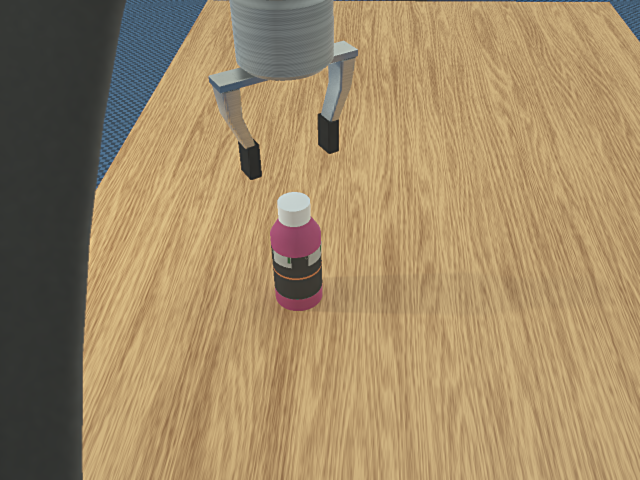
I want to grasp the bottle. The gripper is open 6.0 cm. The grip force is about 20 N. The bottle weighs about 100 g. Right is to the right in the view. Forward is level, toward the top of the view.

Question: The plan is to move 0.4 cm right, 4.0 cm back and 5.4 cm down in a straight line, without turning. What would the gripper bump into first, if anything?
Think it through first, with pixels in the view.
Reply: Path of the gripper's tip: (291, 160) to (297, 243)
Height above the table: 15.2 cm to 9.8 cm
Nothing is in the way.
Answer: Nothing
